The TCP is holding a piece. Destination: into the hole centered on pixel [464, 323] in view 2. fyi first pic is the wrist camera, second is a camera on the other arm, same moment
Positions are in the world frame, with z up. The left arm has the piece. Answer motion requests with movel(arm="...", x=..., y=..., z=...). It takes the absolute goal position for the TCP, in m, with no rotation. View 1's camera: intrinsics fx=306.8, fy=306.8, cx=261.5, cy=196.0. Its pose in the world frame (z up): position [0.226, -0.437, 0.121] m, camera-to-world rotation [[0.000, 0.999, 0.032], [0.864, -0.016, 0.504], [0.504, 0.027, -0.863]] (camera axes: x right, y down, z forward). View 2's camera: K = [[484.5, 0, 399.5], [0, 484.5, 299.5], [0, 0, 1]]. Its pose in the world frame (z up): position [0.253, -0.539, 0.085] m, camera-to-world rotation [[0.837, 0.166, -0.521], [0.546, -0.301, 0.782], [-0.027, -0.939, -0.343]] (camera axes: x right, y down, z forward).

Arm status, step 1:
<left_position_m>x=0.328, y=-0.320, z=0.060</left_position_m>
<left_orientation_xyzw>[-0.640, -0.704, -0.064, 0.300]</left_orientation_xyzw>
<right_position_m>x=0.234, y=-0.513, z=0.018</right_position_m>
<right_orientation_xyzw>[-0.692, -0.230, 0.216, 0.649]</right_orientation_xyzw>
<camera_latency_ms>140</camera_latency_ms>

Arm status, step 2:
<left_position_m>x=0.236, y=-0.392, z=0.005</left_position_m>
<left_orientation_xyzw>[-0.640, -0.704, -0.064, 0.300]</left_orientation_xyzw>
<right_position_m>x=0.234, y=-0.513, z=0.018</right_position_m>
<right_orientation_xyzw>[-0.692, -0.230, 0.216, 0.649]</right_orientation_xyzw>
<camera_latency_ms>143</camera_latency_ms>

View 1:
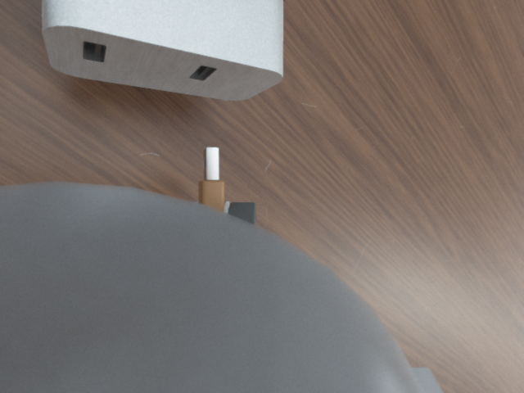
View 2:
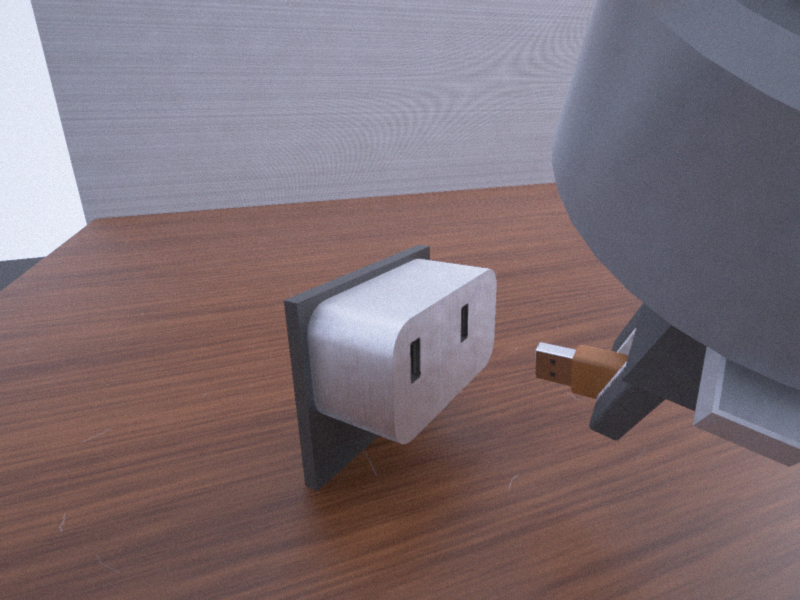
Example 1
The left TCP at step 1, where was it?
x=0.328, y=-0.320, z=0.060

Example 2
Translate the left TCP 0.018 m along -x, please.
movel(arm="left", x=0.218, y=-0.392, z=0.005)

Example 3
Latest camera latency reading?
143 ms
